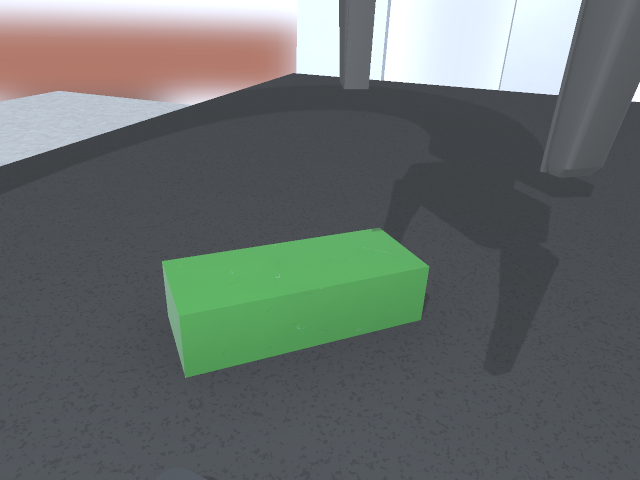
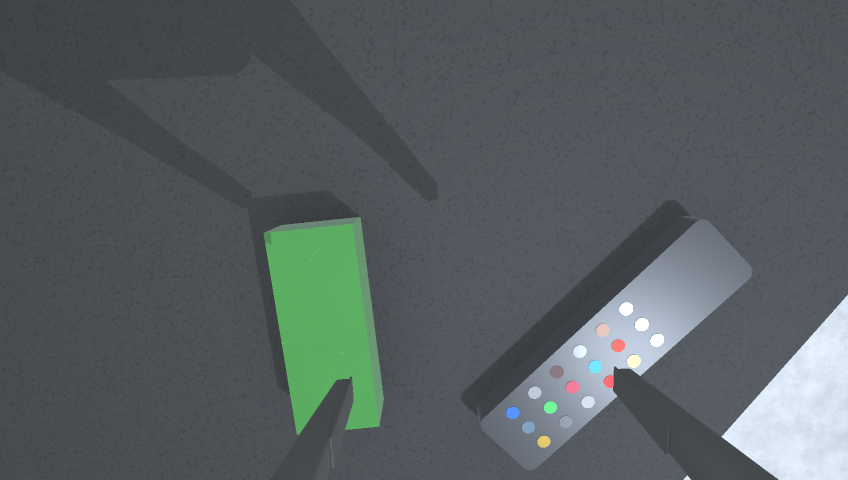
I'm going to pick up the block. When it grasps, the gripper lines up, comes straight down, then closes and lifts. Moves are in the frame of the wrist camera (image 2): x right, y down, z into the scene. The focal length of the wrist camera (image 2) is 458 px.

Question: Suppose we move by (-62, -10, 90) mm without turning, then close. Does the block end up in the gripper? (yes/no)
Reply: yes

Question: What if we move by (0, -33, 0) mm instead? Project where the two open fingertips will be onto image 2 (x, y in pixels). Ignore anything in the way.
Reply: (353, 285) and (613, 275)

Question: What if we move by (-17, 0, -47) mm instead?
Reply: (242, 457) and (624, 443)

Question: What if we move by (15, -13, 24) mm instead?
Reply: (403, 333) and (627, 324)

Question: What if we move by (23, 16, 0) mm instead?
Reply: (424, 437) and (684, 428)
